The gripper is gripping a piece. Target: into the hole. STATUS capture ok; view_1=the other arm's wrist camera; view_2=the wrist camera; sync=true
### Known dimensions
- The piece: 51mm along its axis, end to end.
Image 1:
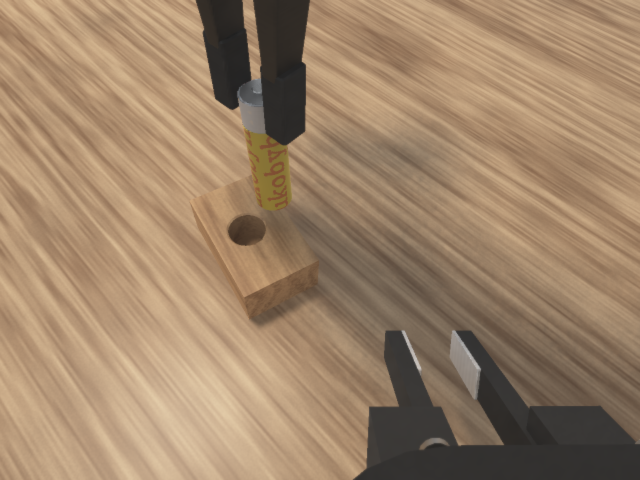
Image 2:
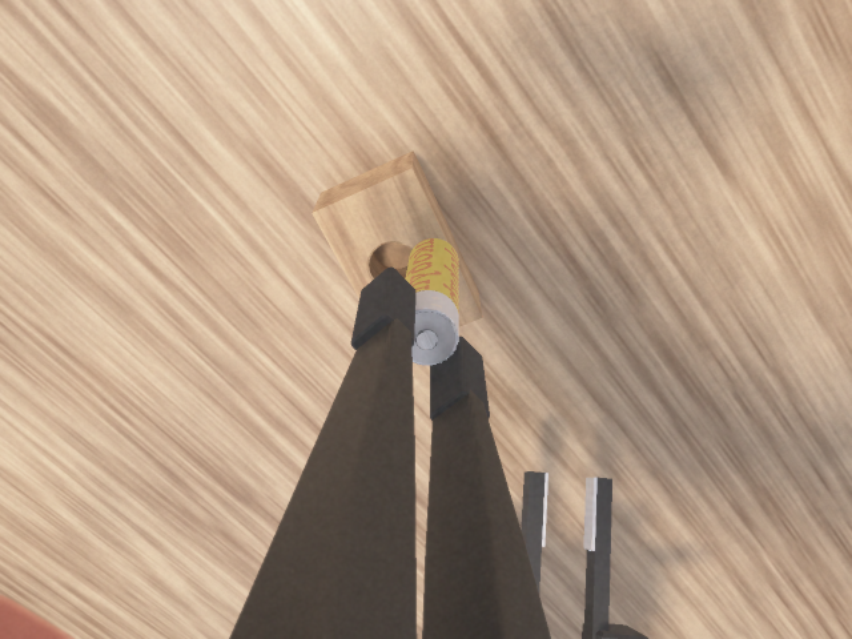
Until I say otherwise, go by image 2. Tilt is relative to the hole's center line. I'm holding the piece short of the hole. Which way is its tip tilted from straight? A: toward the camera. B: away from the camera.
B

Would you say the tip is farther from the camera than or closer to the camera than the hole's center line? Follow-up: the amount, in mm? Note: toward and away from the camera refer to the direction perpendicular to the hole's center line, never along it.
Closer, 7.1 mm

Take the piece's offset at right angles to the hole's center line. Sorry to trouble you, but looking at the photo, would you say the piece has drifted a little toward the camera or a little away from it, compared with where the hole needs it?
toward

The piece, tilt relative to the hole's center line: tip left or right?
Right

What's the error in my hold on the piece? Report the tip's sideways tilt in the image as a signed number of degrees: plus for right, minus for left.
2°
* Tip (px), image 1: (274, 197)
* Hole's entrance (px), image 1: (246, 229)
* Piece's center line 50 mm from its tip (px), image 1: (259, 91)
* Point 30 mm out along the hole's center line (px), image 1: (238, 180)
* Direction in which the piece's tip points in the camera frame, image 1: [0.01, 0.59, 0.81]
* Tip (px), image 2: (433, 261)
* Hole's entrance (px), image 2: (393, 266)
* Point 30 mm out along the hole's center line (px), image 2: (389, 311)
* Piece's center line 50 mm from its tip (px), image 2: (426, 338)
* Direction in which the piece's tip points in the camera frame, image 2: [0.04, -0.42, 0.91]
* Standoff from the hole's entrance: 11.2 mm
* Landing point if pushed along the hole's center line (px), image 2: (433, 247)
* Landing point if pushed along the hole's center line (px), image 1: (275, 214)
